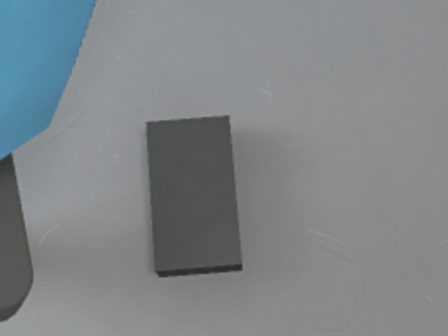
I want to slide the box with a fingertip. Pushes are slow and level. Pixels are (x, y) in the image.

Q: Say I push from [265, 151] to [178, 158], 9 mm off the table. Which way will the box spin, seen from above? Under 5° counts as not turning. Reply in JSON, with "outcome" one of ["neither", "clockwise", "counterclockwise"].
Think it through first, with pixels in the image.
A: In the image, it goes mostly left.
The center of mass is at [194, 196].
The push's line passes above the center of mass.
Pushing left, above the center of mass, turns it counterclockwise.
Answer: {"outcome": "counterclockwise"}
